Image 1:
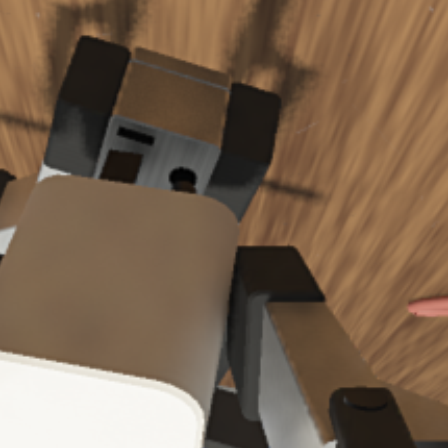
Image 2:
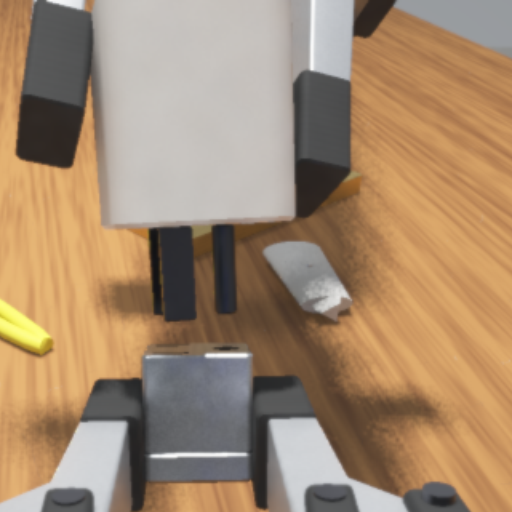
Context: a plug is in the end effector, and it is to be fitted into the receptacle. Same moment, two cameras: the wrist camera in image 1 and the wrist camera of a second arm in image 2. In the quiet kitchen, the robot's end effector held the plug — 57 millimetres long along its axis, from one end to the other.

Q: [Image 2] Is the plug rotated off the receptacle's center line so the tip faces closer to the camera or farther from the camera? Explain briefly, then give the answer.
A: Tip at (198, 315)
50 mm back along its center line: (185, 51)
If it were straight, that would be at (194, 53)
The difference has a component of 2.6 px closer to the camera
At about 1.45 px/mm, that's 2.6 / 1.45 = 1.8 mm
Its back end leans asin(1.8 / 50) = 2° that way, so its tip points farther from the camera
Answer: farther
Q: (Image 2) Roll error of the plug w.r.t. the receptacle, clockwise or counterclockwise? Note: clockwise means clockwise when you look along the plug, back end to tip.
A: counterclockwise
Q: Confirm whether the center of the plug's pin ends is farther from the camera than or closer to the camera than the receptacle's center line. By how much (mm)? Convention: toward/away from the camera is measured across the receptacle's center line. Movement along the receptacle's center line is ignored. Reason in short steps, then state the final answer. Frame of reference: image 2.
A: Image 2: tip at (198, 315), receptacle at (196, 348)
Image 1: tip at (153, 184), receptacle at (153, 169)
Let g be the gap along the axis, d the offset away from image 2's camera, and s the offset to the right in image 2
s ≈ 0.4 mm
In image 2 it looks 6.7 mm out along the axis: 0.99 g + 0.13 d = 6.7
In image 1 it looks 2.7 mm out along the axis: 0.63 g - 0.78 d + 0.06 s = 2.7
Solving: g = 6.5 mm, d = 1.8 mm
Answer: 1.8 mm farther
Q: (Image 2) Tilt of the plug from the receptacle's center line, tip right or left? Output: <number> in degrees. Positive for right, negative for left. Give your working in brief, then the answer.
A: Tip at (198, 315)
50 mm back along its center line: (185, 51)
If it were straight, that would be at (194, 53)
The difference has a component of 8.7 px left
At about 5.26 px/mm, that's 8.7 / 5.26 = 1.7 mm
Its back end leans asin(1.7 / 50) = 2° that way, so its tip points right
Answer: 2
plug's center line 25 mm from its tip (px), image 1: (124, 280)
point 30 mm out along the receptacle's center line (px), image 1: (126, 278)
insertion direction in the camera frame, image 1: [0.19, -0.67, 0.72]
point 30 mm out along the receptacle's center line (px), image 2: (194, 196)
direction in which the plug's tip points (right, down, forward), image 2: [0.05, 0.98, 0.21]
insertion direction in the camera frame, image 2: [0.02, 0.98, 0.17]
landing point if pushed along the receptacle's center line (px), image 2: (199, 347)
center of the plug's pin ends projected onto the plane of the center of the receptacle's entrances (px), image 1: (158, 162)
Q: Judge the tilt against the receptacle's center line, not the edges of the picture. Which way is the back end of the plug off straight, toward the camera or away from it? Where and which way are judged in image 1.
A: Away from the camera, by 2°.
